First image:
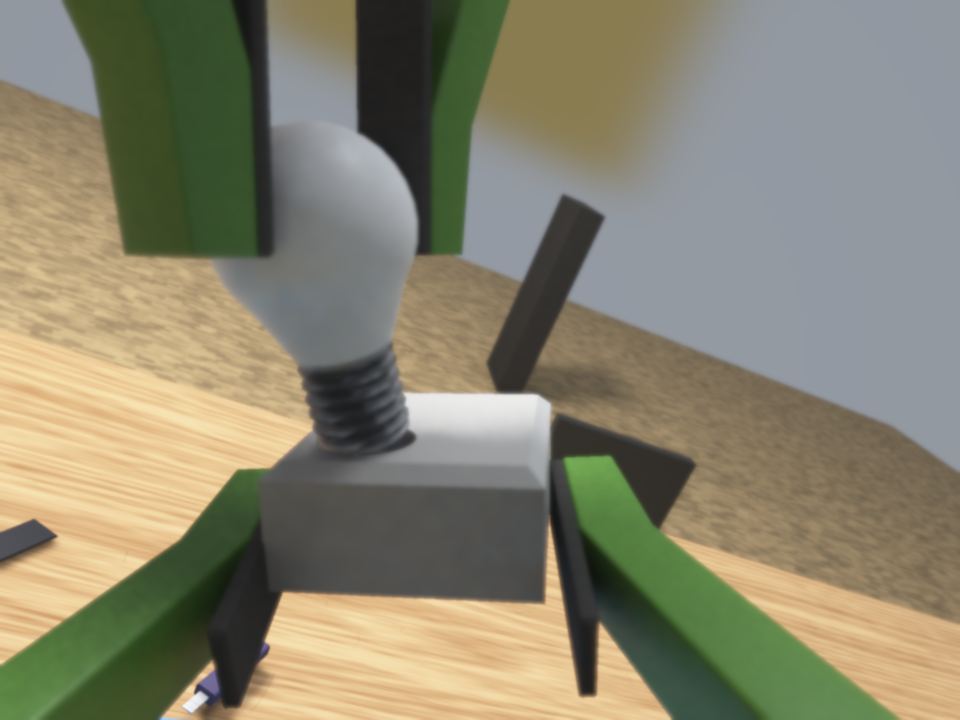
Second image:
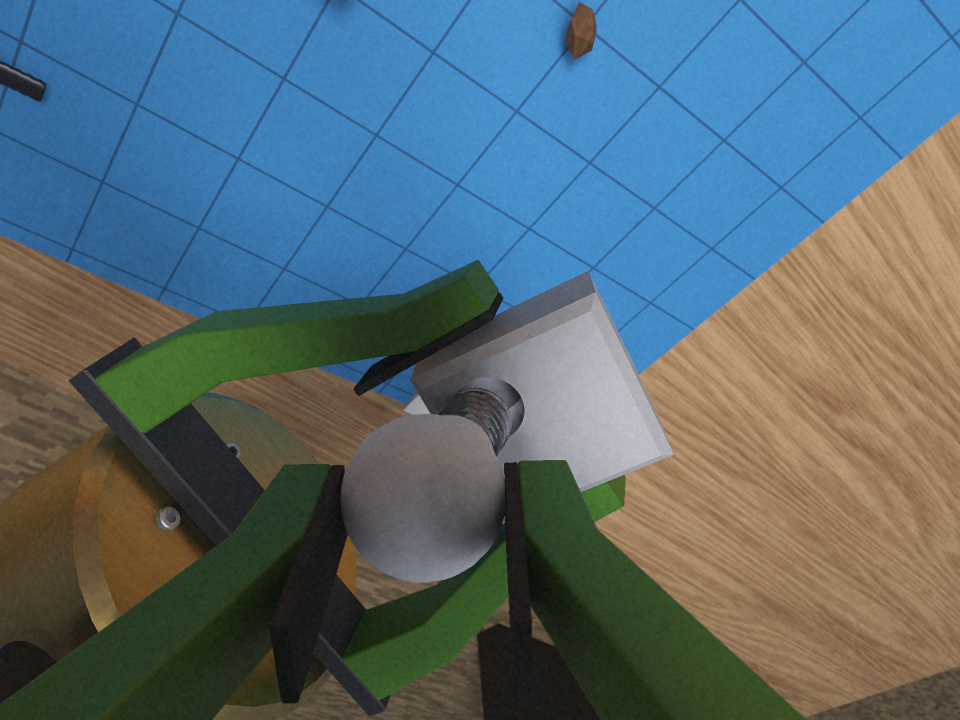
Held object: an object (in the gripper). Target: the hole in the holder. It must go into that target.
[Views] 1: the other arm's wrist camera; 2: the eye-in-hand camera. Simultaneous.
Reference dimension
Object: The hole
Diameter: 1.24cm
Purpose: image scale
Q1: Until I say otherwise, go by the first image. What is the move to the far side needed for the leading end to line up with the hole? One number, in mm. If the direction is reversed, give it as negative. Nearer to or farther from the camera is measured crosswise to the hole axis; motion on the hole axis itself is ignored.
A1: 2

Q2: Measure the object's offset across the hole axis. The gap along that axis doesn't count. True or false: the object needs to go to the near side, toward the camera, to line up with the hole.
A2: False

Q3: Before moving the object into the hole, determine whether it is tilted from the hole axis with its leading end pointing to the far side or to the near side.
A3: Far side

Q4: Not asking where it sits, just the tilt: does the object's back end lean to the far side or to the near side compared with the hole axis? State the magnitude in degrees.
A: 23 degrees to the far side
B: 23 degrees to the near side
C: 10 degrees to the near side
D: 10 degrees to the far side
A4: C

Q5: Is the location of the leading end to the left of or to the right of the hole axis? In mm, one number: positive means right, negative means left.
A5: 0

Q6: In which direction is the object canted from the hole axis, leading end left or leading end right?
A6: Right

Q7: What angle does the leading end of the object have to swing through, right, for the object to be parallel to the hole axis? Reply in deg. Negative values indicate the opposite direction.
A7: -10
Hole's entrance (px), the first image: (367, 439)
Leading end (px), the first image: (364, 432)
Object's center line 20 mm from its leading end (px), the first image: (326, 280)
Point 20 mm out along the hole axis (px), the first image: (359, 282)
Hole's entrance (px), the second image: (488, 410)
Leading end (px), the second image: (480, 418)
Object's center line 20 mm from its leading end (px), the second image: (439, 475)
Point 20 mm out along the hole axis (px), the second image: (481, 469)
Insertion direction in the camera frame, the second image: [0.06, -0.36, 0.93]
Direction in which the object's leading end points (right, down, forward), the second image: [0.30, -0.34, 0.89]
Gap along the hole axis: 1 mm
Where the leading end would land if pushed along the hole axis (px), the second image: (480, 414)
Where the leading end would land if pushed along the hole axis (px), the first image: (365, 443)

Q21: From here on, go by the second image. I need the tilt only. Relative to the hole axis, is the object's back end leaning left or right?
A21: Left

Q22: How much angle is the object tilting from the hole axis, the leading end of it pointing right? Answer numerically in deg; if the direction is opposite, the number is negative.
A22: 14
